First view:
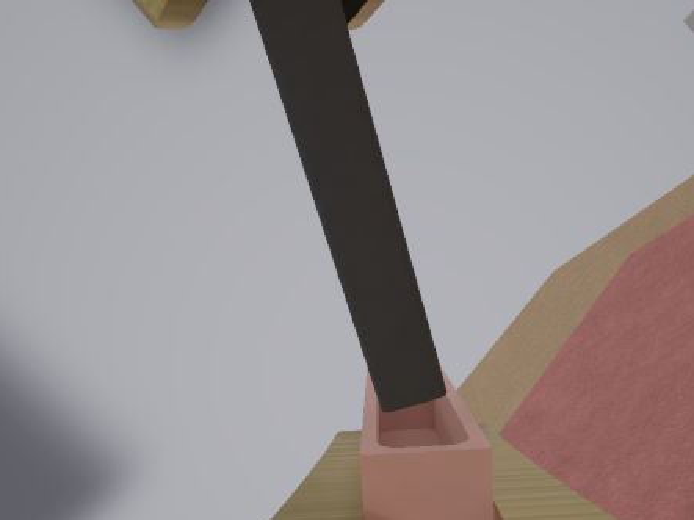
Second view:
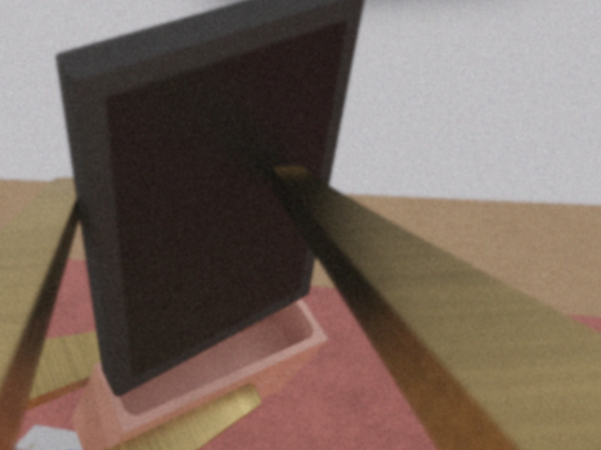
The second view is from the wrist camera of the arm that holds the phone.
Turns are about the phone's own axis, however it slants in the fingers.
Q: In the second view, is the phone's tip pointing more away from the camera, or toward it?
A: away
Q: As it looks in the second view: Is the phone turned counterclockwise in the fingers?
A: yes
